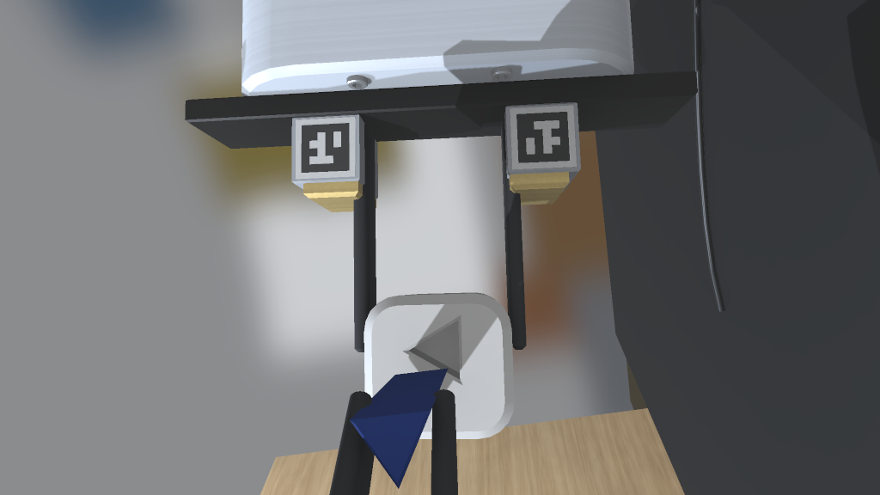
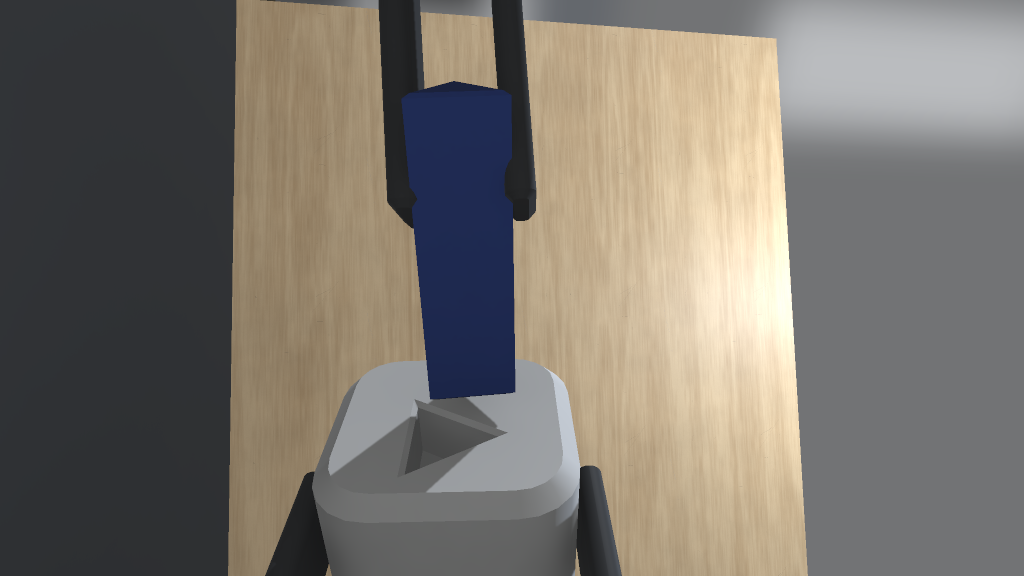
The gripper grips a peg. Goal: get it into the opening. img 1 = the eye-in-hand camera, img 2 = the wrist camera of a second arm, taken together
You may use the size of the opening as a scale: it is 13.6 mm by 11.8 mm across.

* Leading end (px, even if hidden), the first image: [423, 386]
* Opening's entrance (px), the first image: [441, 350]
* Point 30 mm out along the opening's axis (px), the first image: [429, 371]
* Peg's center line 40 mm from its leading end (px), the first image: [393, 438]
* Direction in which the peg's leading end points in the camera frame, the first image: [0.08, 0.08, 0.99]
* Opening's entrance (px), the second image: [440, 434]
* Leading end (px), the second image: [471, 384]
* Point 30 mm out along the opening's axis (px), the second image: [421, 226]
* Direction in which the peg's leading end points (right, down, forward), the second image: [0.02, 0.89, 0.45]
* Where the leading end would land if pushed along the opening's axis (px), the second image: [472, 399]
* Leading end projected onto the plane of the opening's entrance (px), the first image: [425, 384]
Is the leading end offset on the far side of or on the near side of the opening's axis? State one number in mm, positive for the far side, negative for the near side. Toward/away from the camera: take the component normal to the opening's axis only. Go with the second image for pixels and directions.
7.1
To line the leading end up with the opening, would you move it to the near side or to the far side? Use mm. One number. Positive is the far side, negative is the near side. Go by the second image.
-7.1
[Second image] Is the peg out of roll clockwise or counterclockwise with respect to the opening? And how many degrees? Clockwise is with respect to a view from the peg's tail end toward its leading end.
Clockwise, 24°
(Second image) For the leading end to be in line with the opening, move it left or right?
Left
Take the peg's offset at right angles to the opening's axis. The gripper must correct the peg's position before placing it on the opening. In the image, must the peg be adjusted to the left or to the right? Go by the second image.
To the left
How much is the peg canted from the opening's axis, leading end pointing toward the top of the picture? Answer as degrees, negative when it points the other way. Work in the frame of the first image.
0
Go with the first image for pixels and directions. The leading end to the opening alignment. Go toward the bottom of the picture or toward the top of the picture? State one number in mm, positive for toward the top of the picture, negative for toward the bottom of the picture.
7.7
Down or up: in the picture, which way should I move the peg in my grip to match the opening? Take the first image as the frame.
up
